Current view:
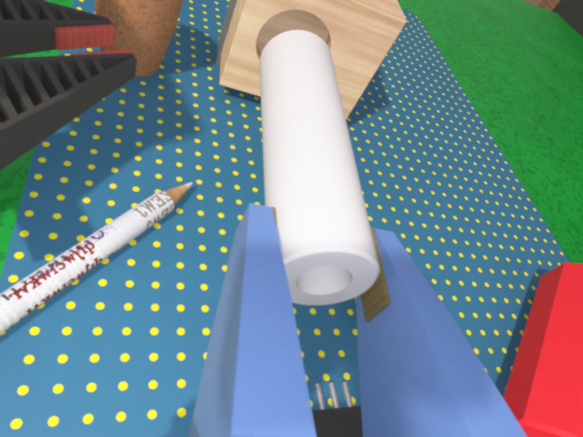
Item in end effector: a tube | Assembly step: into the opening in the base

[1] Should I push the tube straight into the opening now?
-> Yes. It's lined up and straight, so guide it straight in.
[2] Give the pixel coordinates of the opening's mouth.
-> (293, 46)
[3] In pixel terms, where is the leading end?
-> (295, 64)
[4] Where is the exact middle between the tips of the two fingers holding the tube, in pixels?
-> (316, 228)
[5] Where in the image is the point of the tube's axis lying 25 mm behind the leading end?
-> (300, 100)
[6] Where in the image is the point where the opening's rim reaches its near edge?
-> (288, 10)
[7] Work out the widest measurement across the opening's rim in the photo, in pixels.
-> 75
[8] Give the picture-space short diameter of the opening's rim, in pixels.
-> 69
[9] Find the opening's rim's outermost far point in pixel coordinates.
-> (297, 79)
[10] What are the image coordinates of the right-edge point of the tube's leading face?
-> (331, 59)
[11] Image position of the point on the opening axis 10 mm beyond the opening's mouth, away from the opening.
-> (295, 59)
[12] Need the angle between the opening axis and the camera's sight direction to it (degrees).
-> 31
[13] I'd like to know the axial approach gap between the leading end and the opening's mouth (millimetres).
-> 14.0
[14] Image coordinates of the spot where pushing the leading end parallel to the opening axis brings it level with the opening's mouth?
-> (293, 47)
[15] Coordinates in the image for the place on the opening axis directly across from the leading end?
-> (295, 64)
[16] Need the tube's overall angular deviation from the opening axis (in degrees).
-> 0
